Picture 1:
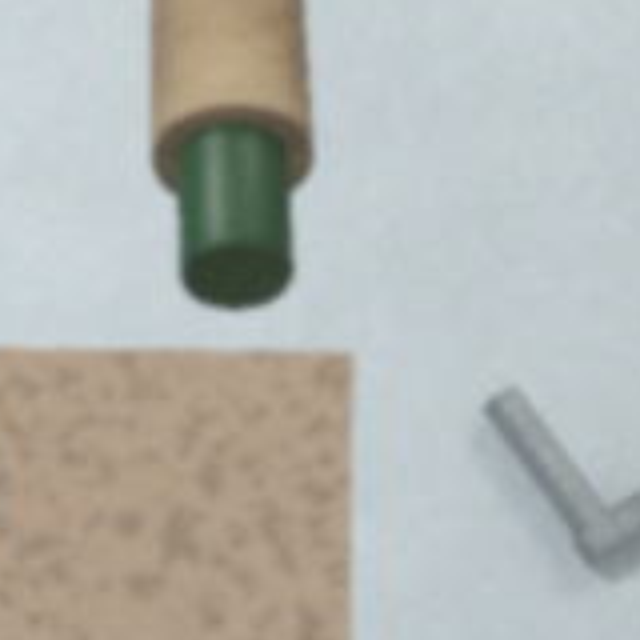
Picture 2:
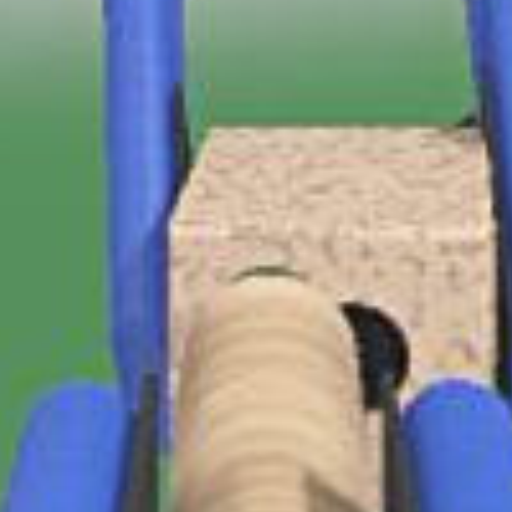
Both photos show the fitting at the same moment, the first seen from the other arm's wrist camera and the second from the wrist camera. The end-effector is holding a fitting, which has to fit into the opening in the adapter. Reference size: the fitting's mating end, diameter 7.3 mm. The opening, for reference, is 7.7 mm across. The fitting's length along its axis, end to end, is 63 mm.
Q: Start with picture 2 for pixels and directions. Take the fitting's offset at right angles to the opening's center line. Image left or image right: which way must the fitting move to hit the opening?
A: Image right
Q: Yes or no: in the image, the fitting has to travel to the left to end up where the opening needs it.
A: No
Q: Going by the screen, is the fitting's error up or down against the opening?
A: The error is up on the screen.
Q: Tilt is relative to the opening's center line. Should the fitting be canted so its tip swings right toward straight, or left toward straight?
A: Right
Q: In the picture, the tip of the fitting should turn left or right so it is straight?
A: right
